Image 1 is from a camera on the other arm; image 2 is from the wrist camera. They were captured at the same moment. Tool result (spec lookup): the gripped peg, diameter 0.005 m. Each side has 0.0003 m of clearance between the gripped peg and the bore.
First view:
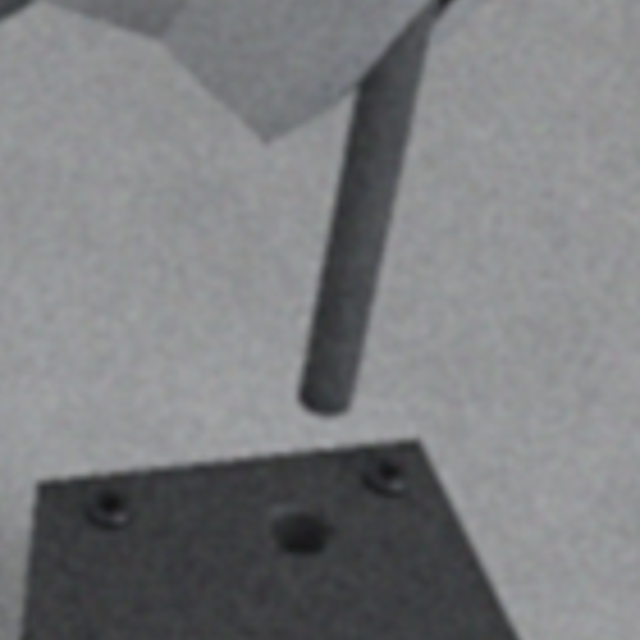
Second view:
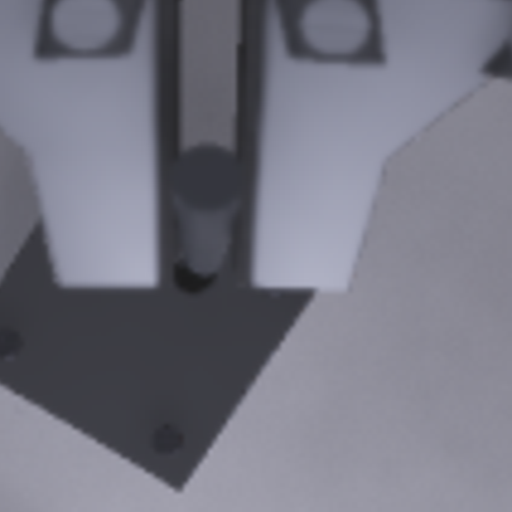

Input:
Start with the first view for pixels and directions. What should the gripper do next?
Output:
Move the gripped peg 1.8 mm toward the camera. Then slide it straight in.
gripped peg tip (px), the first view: (324, 398)
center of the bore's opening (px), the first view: (300, 530)
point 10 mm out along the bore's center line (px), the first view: (315, 450)
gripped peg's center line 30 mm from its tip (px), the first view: (380, 124)
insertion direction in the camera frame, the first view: [-0.08, 0.77, 0.64]
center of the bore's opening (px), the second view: (193, 272)
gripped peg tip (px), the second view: (204, 255)
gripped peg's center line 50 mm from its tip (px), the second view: (206, 202)
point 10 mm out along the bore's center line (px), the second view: (192, 266)
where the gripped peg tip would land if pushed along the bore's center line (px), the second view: (204, 264)
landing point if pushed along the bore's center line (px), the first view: (301, 516)
